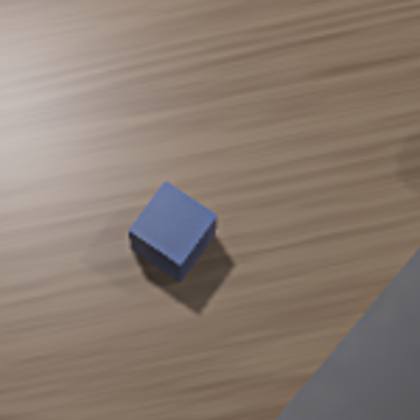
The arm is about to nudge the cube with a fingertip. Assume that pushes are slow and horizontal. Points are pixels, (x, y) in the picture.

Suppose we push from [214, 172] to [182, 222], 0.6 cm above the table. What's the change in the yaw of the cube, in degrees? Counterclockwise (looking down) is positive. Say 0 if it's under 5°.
0
